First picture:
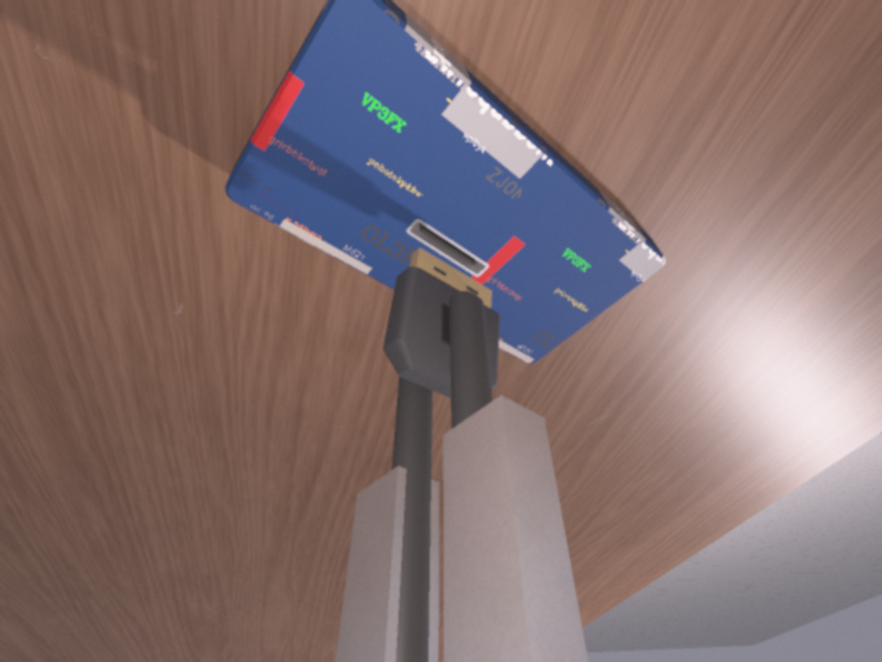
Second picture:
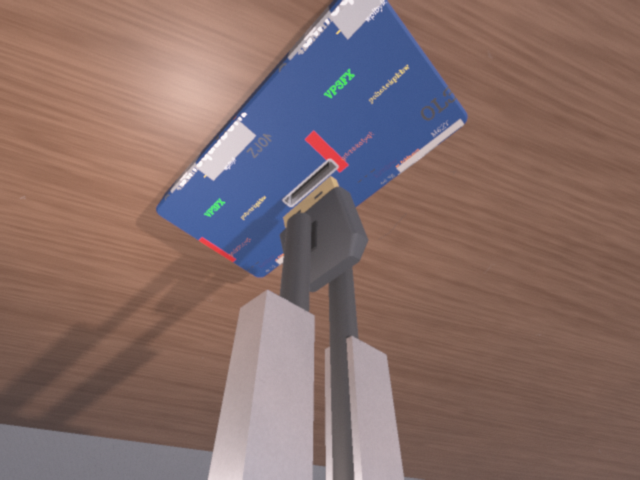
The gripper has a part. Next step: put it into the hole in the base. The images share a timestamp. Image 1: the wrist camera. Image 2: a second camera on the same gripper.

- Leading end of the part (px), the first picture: (453,272)
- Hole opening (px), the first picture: (449,249)
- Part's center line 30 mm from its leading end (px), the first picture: (443,355)
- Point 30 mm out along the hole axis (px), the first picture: (459,309)
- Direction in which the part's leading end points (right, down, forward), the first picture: [0.11, -0.85, 0.51]
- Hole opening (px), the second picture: (309,184)
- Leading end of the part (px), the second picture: (308,199)
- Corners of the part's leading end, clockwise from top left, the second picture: (282,217), (330,175), (336,179), (289,220)
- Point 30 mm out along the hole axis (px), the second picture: (308,223)
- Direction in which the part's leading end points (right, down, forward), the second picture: [-0.23, -0.78, 0.59]
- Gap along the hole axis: 13 mm
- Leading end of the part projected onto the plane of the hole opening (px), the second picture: (309,183)
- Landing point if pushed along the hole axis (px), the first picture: (449,249)
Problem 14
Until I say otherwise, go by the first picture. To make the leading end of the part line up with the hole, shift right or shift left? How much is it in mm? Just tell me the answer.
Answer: 0 mm
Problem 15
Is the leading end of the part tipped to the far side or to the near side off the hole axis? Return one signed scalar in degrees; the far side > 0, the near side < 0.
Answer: -13
